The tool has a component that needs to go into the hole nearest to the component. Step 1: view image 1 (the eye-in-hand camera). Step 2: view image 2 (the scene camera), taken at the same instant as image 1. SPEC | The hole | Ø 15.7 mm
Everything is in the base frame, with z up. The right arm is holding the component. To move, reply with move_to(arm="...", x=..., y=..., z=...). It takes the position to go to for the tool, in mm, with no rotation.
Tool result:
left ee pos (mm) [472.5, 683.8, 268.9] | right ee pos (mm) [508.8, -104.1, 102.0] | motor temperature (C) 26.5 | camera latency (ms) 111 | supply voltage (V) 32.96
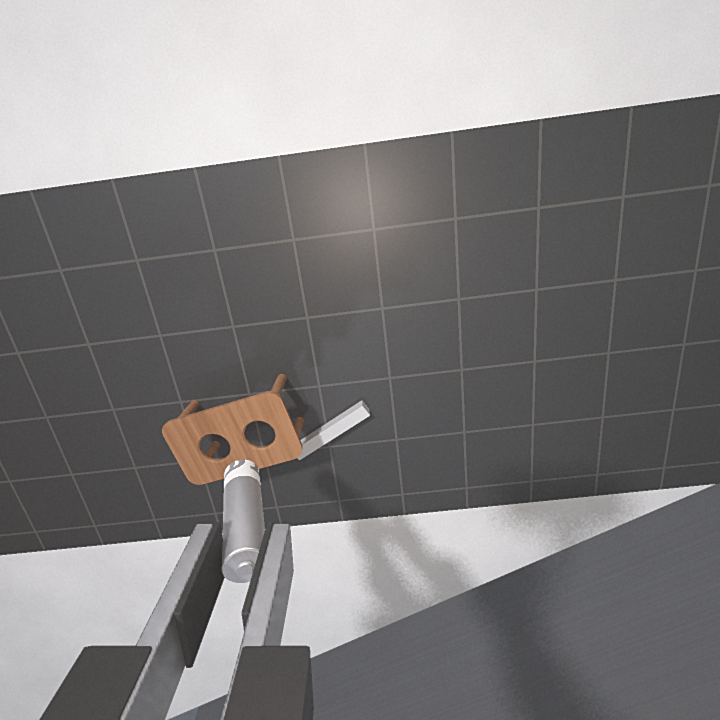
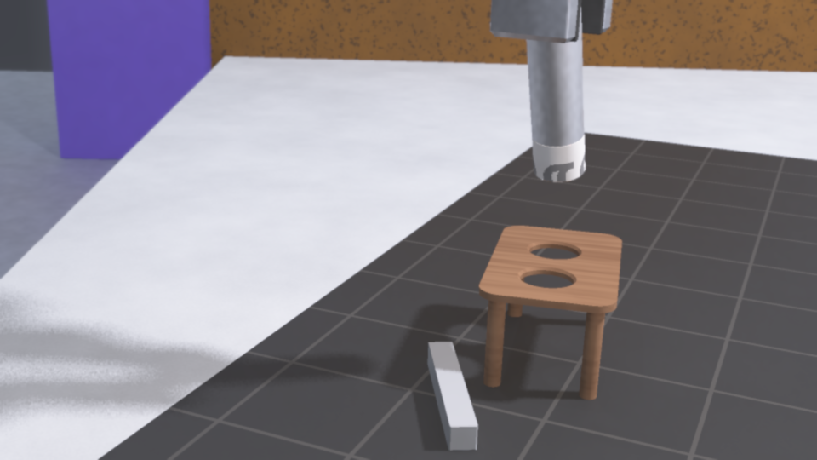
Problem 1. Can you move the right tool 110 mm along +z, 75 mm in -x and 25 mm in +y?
move_to(arm="right", x=433.8, y=-79.1, z=212.0)

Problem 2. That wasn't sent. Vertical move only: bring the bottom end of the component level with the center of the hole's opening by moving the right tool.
move_to(arm="right", x=508.8, y=-104.1, z=69.5)
